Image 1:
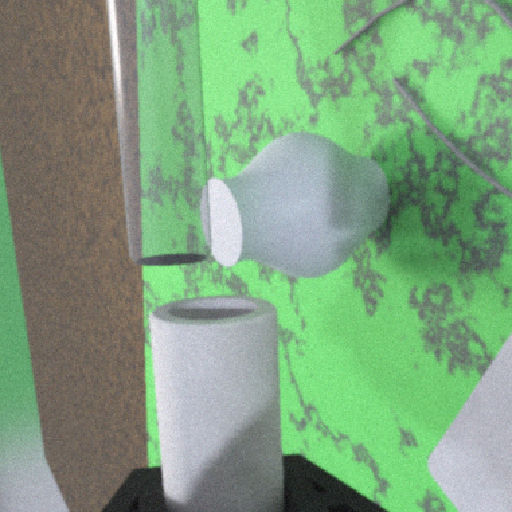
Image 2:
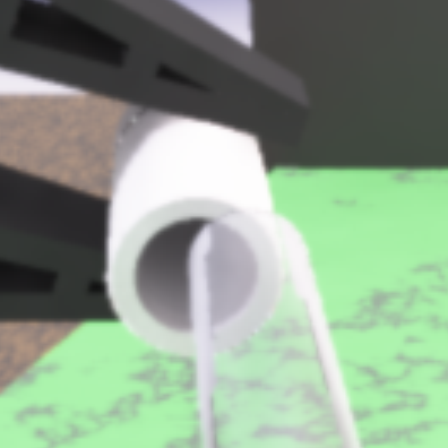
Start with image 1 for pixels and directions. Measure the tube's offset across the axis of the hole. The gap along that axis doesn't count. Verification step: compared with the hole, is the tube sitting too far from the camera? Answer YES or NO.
YES
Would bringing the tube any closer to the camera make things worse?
No
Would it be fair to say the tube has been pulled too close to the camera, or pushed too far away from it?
pushed
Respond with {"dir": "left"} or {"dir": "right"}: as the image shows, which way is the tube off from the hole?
{"dir": "left"}
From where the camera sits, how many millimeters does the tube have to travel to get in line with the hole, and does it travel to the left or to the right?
4.9 mm, to the right
